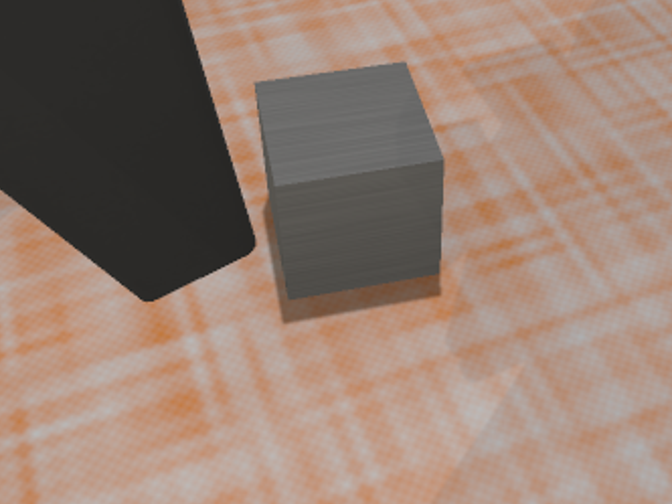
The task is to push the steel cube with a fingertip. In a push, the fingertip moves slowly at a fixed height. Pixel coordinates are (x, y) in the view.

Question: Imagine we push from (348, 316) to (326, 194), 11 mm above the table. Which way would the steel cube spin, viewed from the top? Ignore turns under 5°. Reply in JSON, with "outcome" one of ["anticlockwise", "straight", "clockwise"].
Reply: {"outcome": "clockwise"}
